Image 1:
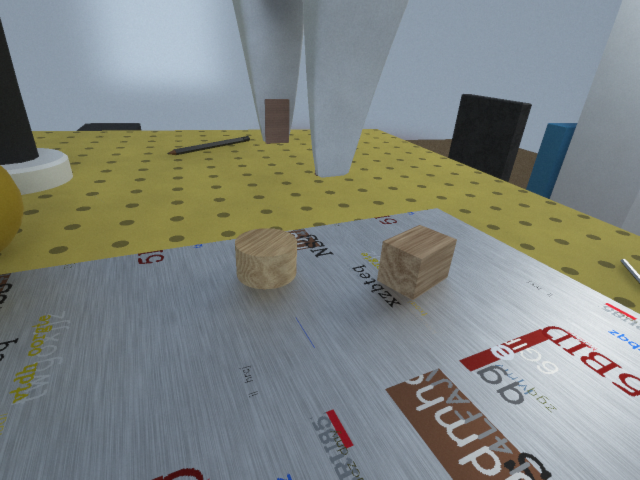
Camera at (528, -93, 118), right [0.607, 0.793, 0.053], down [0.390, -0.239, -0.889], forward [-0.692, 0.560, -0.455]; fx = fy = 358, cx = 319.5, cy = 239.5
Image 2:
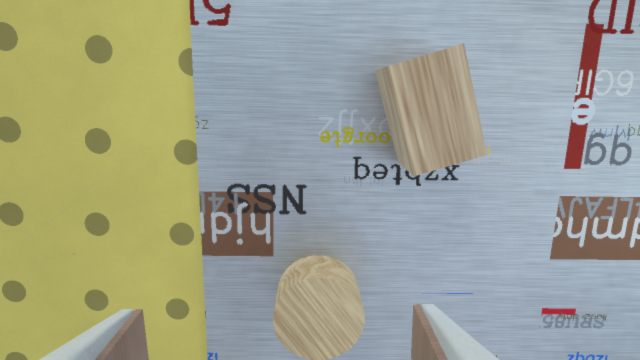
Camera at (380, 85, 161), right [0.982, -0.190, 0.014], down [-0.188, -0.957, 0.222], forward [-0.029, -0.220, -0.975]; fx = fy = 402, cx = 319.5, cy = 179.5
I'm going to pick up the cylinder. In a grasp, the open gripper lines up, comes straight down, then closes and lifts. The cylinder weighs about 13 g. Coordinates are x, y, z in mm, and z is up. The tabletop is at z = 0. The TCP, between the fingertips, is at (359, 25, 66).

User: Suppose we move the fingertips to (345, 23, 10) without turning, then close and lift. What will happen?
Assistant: A finger hits the cylinder on the way in.

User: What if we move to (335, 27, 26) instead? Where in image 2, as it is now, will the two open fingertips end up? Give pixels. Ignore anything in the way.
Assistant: (125, 275) and (318, 272)
